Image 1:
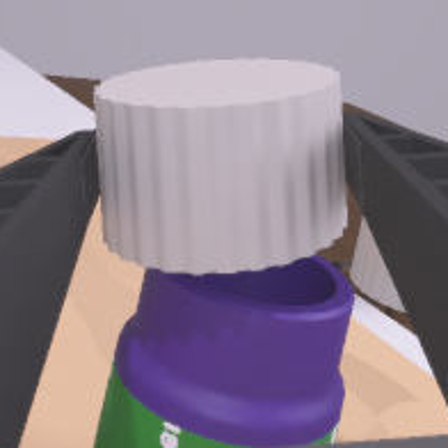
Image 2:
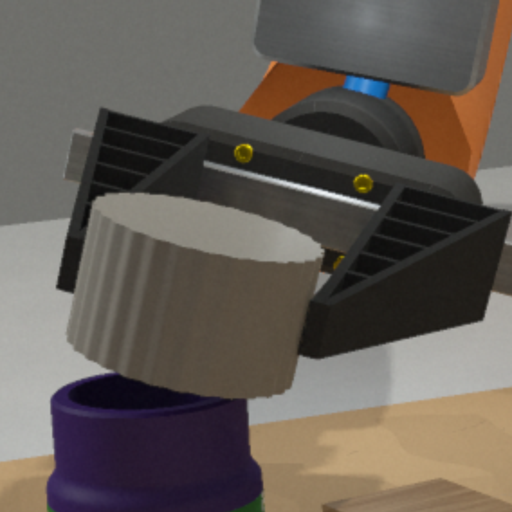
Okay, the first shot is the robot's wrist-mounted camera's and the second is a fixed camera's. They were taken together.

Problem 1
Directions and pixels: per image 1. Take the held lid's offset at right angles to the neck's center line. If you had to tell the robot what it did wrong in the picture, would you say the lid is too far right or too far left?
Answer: I'd say it's too far left.
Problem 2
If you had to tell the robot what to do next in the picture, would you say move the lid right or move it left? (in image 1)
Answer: I'd say move it right.
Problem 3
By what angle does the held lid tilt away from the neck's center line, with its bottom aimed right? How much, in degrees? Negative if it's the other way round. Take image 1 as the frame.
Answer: 16
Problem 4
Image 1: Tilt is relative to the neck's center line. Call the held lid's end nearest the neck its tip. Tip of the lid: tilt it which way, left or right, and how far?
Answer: 16° to the left
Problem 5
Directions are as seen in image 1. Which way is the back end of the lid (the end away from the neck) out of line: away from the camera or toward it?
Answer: Toward it
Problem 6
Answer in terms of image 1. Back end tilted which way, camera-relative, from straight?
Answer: Toward the camera.
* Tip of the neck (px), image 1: x=253, y=264
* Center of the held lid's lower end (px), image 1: x=225, y=223
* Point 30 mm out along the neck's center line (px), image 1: x=284, y=127
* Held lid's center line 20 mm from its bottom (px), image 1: x=220, y=129
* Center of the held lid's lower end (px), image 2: x=179, y=358
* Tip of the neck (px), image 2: x=148, y=389
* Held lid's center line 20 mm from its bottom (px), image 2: x=198, y=272
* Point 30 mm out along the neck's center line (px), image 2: x=139, y=258
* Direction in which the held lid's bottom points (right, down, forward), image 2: [-0.20, 0.93, 0.31]
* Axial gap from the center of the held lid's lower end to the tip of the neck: 7 mm
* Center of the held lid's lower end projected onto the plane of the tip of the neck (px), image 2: x=181, y=389
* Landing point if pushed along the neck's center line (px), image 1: x=217, y=256
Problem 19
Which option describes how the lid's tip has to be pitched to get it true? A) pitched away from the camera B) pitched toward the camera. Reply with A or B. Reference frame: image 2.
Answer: B
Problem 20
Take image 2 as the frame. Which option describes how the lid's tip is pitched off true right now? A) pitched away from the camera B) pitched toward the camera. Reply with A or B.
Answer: A
